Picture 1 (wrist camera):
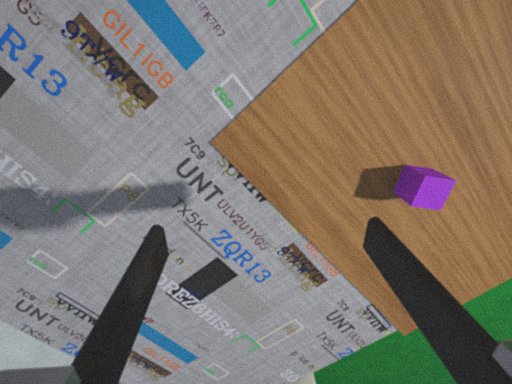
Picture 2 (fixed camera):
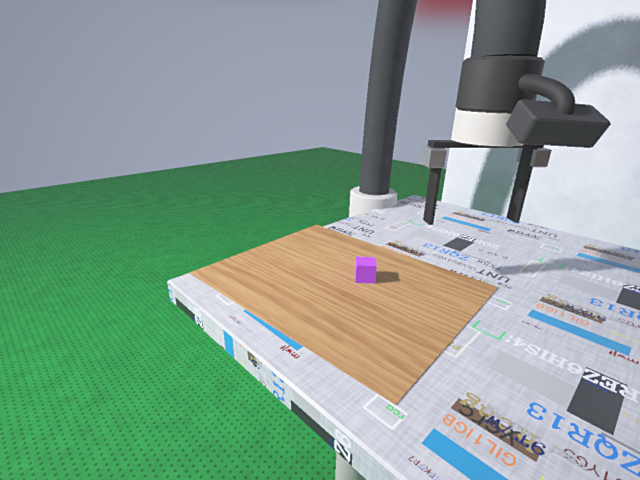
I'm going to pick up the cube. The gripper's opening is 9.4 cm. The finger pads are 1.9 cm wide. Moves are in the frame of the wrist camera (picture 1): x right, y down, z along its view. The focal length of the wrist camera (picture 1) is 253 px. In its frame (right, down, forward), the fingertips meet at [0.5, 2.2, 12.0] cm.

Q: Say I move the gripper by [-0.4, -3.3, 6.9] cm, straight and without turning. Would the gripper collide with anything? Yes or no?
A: Yes

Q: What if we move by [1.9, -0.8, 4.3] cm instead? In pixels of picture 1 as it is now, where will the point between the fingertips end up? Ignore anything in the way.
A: [293, 213]

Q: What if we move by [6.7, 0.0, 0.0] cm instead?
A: [408, 237]
